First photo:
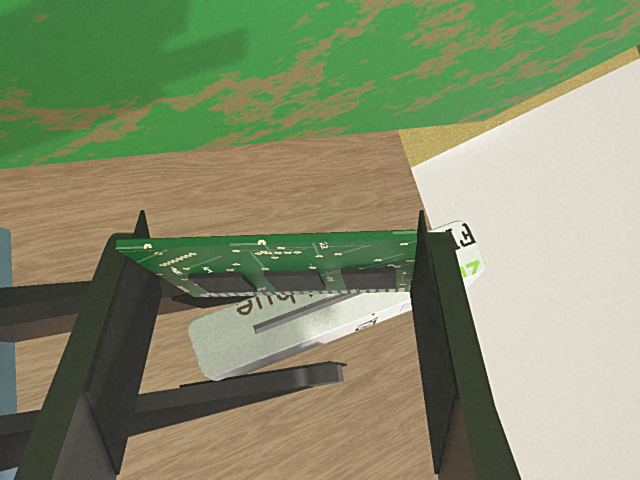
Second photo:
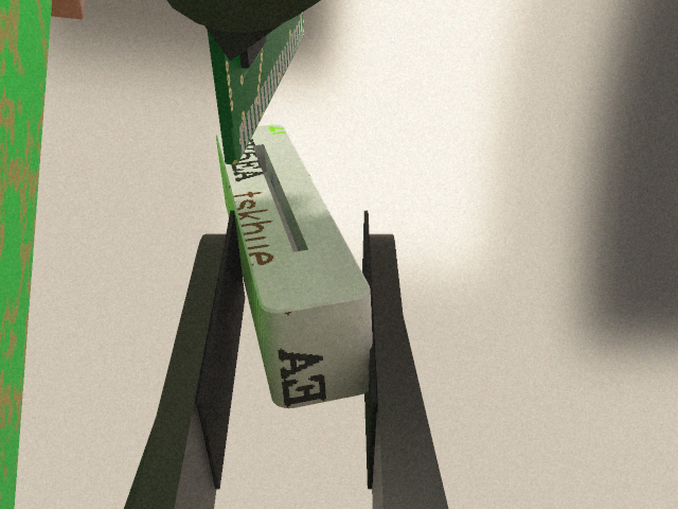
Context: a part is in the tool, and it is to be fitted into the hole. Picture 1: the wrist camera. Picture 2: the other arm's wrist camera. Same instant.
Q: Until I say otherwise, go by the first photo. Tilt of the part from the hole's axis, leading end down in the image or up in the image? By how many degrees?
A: 3 degrees up
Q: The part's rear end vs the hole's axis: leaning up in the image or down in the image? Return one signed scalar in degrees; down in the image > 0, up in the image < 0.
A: 3
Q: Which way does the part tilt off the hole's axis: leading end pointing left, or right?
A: Right
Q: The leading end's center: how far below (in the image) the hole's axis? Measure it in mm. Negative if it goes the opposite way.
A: 4
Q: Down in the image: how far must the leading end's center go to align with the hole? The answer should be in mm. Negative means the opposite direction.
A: -4
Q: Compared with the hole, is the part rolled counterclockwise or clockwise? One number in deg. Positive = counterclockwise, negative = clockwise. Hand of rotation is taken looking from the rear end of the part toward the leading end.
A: -21
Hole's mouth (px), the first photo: [345, 295]
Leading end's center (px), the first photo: [301, 291]
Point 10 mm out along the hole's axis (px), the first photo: [347, 285]
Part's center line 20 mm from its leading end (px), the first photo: [286, 271]
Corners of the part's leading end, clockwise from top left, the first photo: [196, 290], [408, 284], [408, 292], [196, 297]
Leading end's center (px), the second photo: [271, 89]
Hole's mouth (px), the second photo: [276, 189]
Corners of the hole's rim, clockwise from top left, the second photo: [252, 145], [263, 144], [308, 249], [293, 252]
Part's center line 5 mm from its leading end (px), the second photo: [268, 56]
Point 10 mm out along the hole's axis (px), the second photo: [270, 134]
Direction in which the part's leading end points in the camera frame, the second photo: [0.03, 0.82, 0.58]
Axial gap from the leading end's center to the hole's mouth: 21 mm
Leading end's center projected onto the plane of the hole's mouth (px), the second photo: [284, 215]
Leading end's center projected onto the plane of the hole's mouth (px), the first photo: [303, 309]
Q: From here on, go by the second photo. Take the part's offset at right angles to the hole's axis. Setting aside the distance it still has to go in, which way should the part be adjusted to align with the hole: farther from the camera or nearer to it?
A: Farther
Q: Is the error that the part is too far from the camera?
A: No
